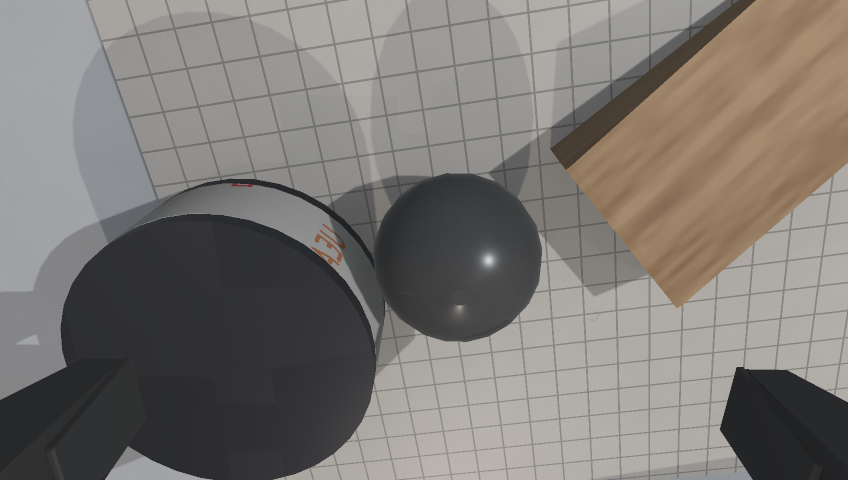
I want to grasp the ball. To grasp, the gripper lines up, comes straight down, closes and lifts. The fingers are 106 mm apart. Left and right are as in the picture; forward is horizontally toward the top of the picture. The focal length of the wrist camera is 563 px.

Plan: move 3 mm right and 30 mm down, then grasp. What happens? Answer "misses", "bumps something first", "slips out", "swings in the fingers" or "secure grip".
misses

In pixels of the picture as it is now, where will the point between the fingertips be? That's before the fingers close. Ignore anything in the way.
(445, 307)

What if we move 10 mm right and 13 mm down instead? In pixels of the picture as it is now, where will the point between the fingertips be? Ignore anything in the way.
(480, 351)

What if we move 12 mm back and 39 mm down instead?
(432, 332)

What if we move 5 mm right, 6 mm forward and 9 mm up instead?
(462, 399)
